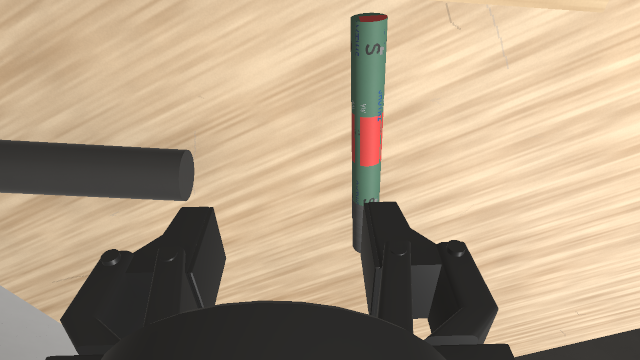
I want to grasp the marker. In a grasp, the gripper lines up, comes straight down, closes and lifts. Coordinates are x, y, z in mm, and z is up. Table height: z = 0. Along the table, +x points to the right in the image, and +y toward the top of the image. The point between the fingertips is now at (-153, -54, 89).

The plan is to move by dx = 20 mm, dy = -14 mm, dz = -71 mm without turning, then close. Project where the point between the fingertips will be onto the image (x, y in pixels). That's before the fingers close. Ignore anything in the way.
(337, 153)

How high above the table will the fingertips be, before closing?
18 mm

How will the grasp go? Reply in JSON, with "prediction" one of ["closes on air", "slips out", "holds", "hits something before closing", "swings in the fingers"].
{"prediction": "closes on air"}

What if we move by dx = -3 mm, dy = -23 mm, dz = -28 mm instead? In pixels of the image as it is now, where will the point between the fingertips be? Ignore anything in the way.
(290, 225)

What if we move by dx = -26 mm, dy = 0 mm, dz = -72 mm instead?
(244, 127)
